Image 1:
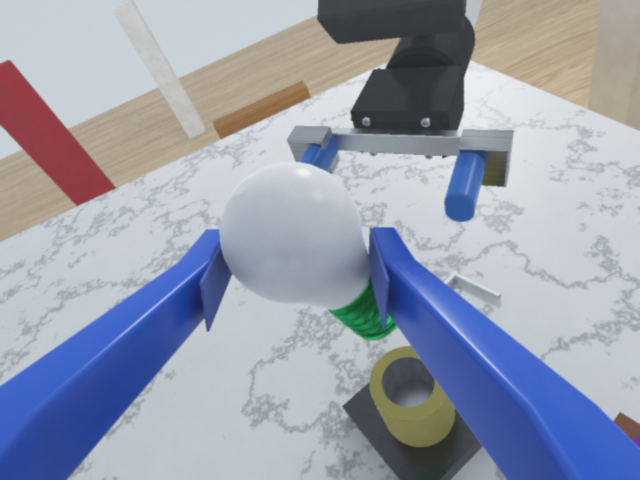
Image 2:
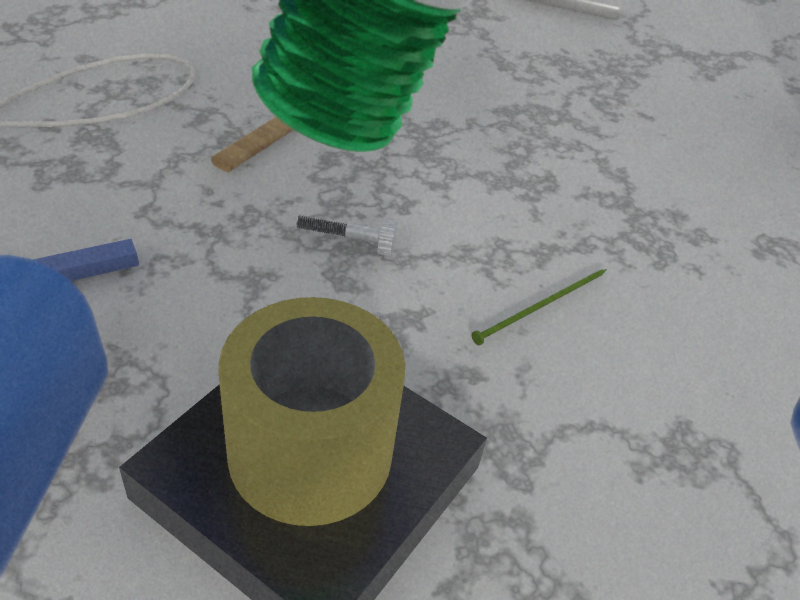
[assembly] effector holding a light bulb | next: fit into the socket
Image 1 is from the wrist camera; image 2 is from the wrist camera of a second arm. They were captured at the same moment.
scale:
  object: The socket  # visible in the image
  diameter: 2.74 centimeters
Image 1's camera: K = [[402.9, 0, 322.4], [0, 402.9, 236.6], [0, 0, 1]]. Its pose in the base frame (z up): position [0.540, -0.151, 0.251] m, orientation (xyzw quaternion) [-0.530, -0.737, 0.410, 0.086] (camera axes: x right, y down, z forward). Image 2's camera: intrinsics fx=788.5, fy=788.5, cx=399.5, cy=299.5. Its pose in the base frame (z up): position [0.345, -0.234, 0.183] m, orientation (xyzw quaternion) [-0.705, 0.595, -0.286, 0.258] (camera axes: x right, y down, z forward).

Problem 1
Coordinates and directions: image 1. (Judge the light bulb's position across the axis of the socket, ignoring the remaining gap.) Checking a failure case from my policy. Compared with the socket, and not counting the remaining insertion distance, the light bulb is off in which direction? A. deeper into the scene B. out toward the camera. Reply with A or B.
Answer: B

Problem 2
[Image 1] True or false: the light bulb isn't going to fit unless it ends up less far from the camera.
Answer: False

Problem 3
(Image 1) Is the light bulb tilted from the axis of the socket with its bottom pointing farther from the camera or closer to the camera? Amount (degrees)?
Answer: 6 degrees closer
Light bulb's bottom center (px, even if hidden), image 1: (380, 313)
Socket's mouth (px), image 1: (407, 380)
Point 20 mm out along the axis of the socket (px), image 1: (400, 361)
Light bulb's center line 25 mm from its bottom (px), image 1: (344, 281)
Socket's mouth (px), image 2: (313, 361)
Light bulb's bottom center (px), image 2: (323, 107)
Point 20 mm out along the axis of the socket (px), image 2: (315, 297)
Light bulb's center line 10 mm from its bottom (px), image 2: (347, 54)
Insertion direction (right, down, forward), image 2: [-0.10, 0.70, 0.70]
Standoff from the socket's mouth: 63 mm
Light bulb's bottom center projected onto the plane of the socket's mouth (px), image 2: (315, 356)
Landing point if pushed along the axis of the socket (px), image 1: (406, 383)
